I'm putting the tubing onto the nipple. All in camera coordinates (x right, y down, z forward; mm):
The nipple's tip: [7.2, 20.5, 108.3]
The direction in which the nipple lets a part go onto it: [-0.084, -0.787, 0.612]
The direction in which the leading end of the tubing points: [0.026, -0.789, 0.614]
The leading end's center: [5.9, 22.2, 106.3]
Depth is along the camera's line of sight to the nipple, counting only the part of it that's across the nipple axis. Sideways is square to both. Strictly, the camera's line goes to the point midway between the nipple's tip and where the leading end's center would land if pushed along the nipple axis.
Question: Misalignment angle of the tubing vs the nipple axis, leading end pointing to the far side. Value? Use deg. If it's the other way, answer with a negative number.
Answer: 1
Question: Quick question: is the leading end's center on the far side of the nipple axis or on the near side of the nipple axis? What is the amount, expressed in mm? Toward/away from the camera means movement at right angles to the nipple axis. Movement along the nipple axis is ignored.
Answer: near side, 0.7 mm
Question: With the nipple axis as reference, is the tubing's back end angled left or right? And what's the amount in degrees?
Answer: left, 6 degrees
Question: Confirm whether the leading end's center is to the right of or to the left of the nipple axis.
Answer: left
